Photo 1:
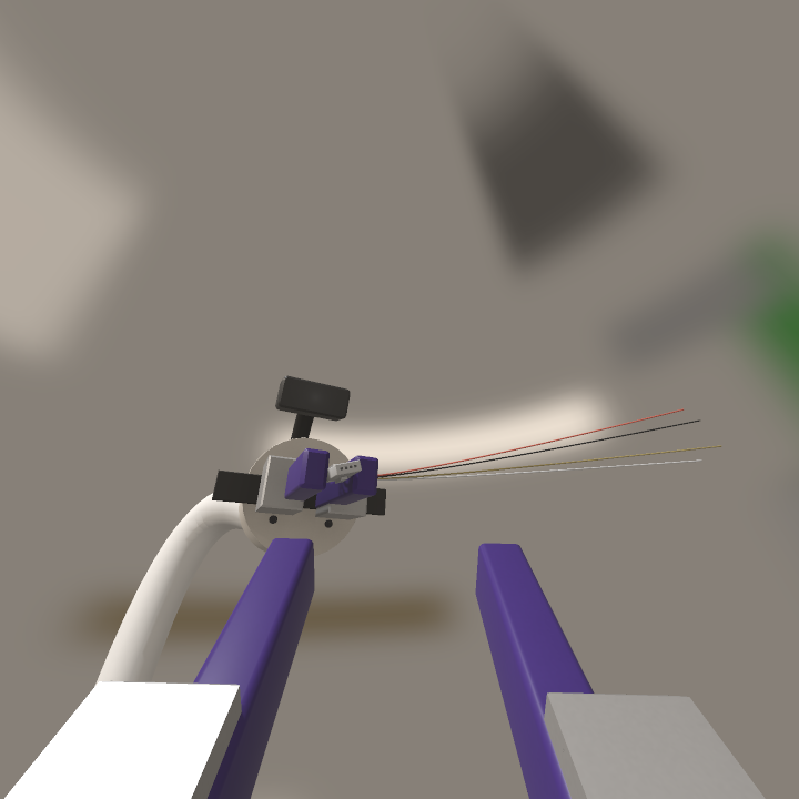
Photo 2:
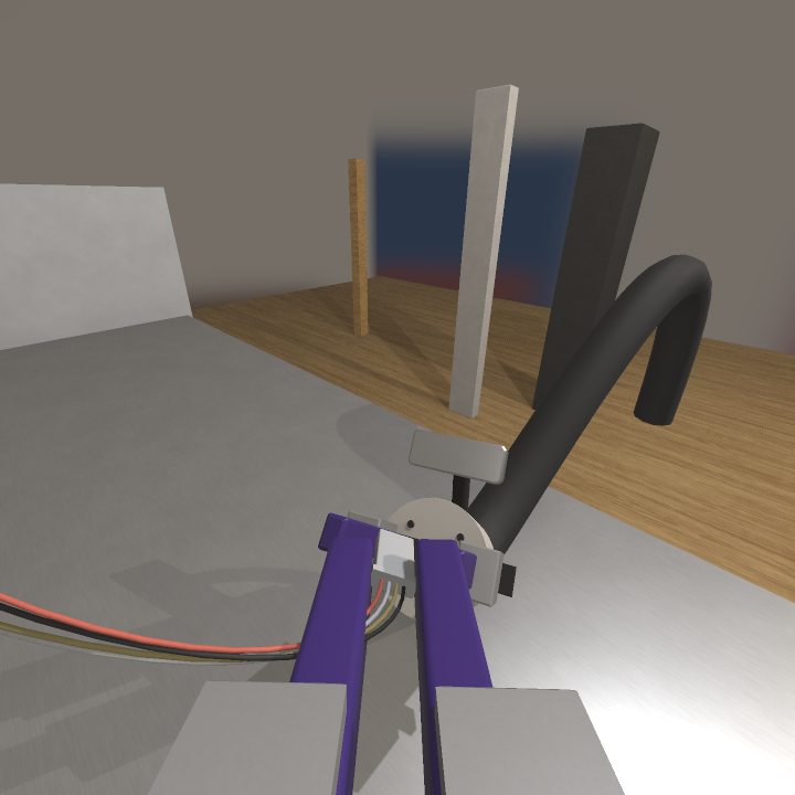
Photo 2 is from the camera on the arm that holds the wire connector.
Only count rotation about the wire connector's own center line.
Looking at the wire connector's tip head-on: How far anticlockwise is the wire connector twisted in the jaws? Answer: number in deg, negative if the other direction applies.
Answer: 18

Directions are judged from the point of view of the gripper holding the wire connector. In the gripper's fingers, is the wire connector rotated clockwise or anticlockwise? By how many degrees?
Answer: 18 degrees clockwise

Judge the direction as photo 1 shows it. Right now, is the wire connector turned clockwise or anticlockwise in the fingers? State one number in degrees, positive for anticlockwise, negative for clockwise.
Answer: 18
